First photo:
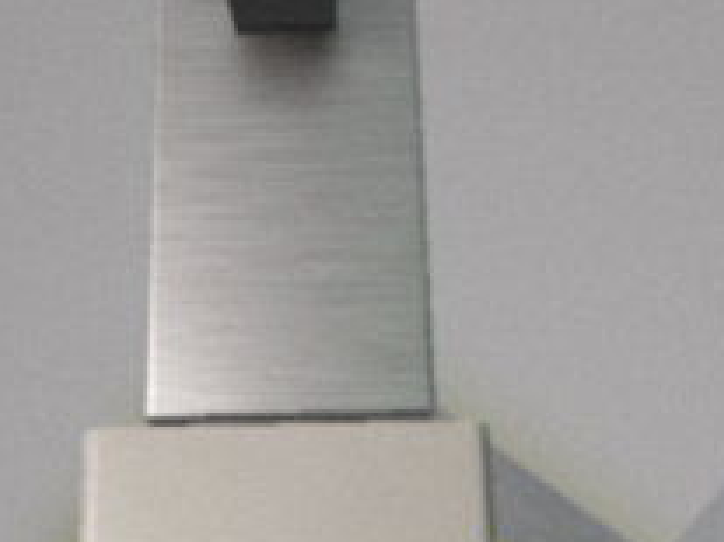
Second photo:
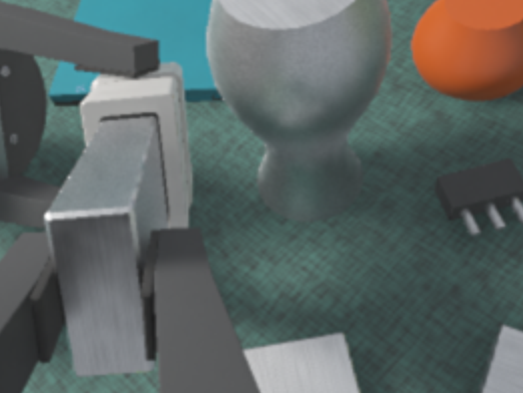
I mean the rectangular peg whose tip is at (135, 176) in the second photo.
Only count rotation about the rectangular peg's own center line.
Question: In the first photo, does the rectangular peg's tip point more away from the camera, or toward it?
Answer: toward
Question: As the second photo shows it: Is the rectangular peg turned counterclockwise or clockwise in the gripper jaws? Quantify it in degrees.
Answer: counterclockwise, 3.1°
